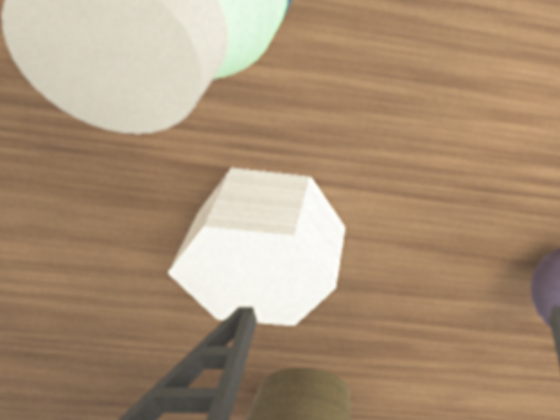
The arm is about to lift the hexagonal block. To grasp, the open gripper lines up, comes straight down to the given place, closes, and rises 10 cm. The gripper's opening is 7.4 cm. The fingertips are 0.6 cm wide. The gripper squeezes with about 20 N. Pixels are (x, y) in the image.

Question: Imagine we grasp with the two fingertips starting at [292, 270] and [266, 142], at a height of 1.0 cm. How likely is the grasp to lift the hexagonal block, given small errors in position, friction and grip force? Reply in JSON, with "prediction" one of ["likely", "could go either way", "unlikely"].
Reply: {"prediction": "unlikely"}
